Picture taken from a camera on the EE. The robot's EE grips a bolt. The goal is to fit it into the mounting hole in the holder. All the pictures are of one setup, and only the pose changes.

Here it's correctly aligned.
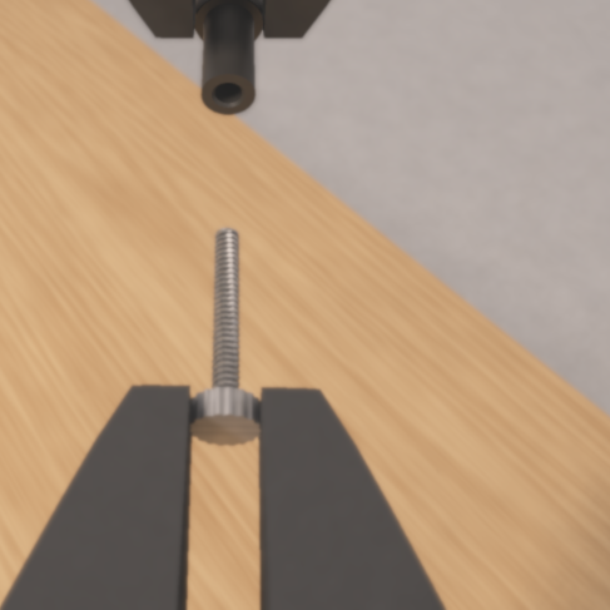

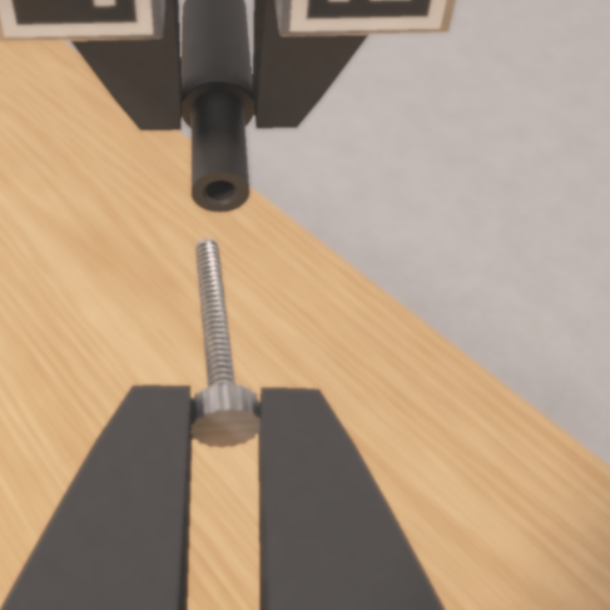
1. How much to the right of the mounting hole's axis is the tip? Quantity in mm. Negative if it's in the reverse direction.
-1.9
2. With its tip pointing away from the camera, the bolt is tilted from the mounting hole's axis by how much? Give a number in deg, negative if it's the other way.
4
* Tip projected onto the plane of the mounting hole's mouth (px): (205, 188)

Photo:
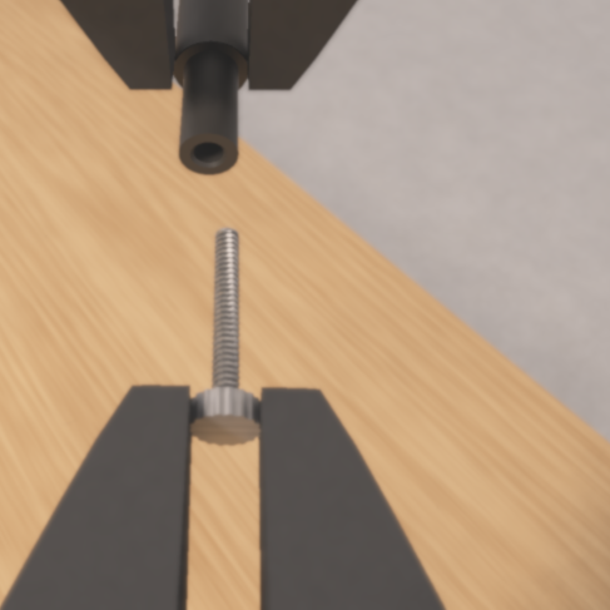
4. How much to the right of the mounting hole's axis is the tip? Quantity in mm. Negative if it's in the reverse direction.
2.5
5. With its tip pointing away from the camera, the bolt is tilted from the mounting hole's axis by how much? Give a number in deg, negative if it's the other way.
0
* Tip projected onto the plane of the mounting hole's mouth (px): (227, 164)

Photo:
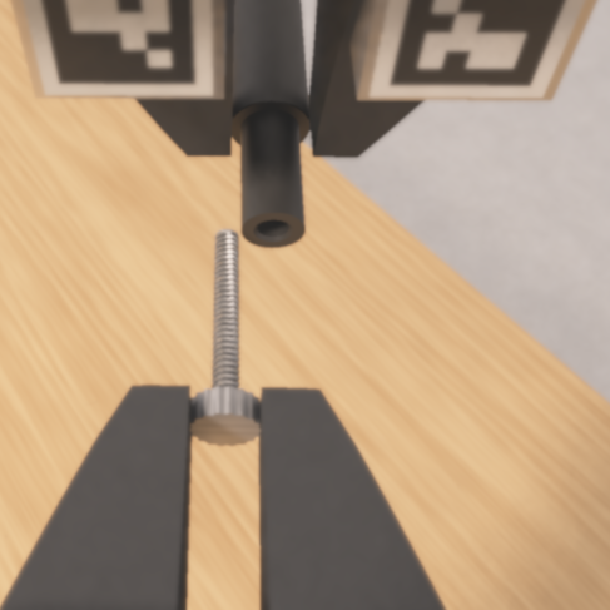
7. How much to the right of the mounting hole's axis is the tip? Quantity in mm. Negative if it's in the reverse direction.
-5.5
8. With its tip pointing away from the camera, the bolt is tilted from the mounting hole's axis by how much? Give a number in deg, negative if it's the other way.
6
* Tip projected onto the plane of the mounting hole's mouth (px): (227, 229)

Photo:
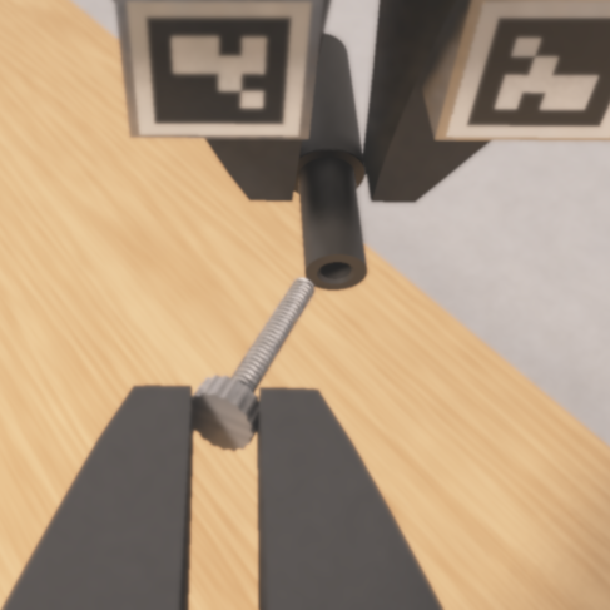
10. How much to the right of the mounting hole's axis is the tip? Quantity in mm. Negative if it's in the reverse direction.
-4.0
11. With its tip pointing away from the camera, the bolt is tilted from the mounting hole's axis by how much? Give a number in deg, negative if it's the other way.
22
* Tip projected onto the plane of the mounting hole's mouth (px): (303, 271)

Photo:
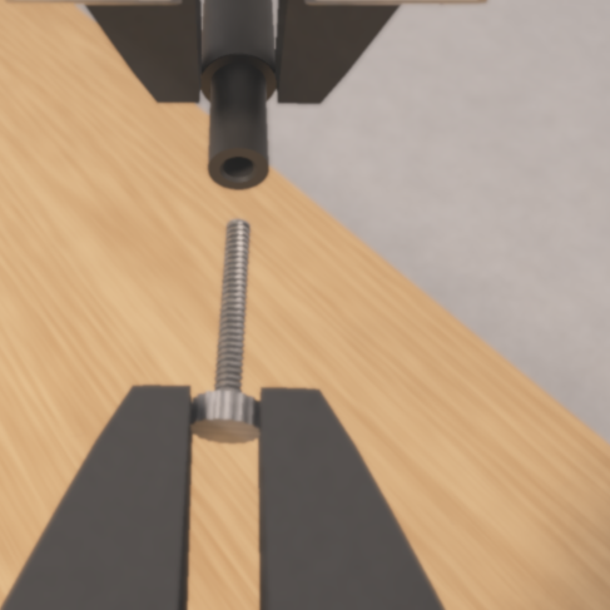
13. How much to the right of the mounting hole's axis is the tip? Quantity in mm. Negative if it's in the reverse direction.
0.0
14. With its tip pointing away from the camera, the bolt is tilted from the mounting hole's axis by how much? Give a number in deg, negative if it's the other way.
-6
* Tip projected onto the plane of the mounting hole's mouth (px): (238, 169)
